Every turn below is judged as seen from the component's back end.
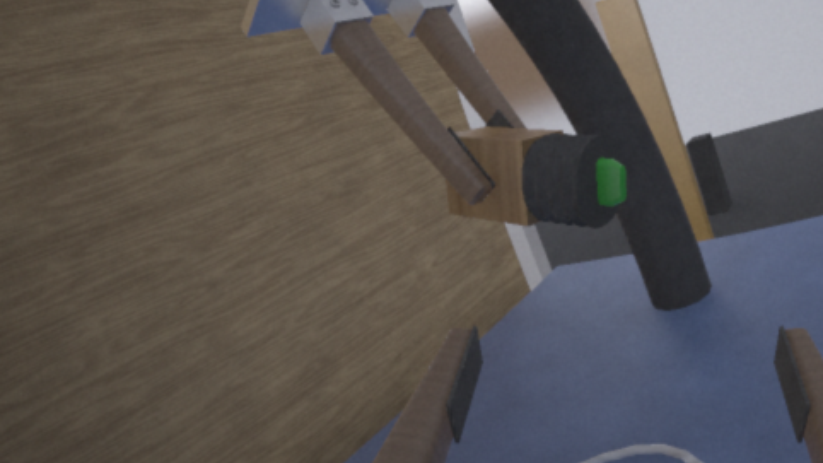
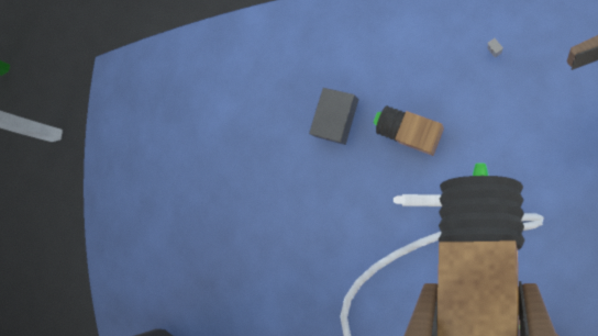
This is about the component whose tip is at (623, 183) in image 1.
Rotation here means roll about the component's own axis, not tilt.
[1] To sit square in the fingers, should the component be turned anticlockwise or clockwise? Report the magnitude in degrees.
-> 7 degrees clockwise
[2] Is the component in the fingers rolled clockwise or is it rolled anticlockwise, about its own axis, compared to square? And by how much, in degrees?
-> 7 degrees anticlockwise
